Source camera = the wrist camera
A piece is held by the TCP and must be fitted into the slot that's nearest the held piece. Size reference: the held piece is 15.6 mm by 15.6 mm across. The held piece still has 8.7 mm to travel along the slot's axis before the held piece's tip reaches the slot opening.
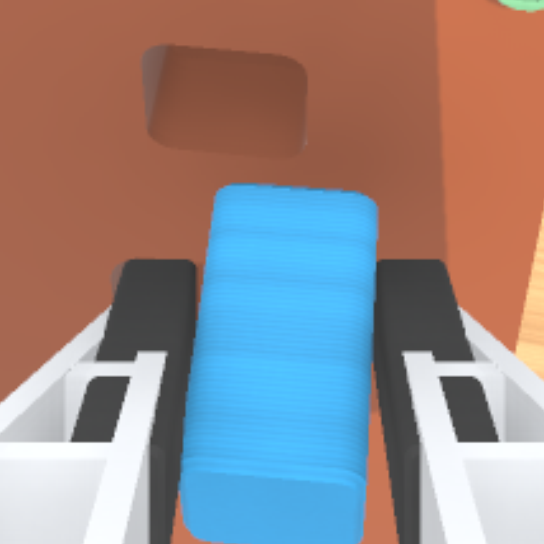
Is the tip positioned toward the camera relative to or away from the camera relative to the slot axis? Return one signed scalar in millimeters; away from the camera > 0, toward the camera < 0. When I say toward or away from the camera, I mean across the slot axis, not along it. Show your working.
Tip at (296, 227), slot at (224, 103)
Gap along the axis ≈ 8.7 mm
Pushed straight in, it lands at (305, 152)
Its miss has a component of 35.9 px away from the camera
Scale that way ≈ 6.11 px/mm
Offset = 35.9 / 6.11 = 5.9 mm
Answer: +5.9
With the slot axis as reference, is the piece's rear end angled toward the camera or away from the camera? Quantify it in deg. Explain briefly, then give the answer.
Tip at (296, 227)
20 mm back along its center line: (278, 434)
If it were straight, that would be at (273, 429)
The difference has a component of 4.0 px away from the camera
At about 5.66 px/mm, that's 4.0 / 5.66 = 0.7 mm
Its rear end leans asin(0.7 / 20) = 2° that way, so its tip points toward the camera
Answer: Away, 2°
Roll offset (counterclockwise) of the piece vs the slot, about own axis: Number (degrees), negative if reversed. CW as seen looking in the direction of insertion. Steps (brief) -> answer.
Across its tip, its midline runs from (226, 221) to (367, 232)
Matched to the slot, that would run from (226, 221) to (367, 232)
So it's rolled about 0°
Answer: 0
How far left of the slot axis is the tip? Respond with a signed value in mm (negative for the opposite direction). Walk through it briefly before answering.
Tip at (296, 227), slot at (224, 103)
Gap along the axis ≈ 8.7 mm
Pushed straight in, it lands at (305, 152)
Its miss has a component of 86.9 px right
Scale that way ≈ 9.85 px/mm
Offset = 86.9 / 9.85 = 8.8 mm
Answer: -8.8
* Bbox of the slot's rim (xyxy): [139, 41, 307, 161]
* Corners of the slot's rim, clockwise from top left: (139, 41), (307, 57), (305, 161), (148, 146)
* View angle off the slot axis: 53°
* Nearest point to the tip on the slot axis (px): (211, 177)
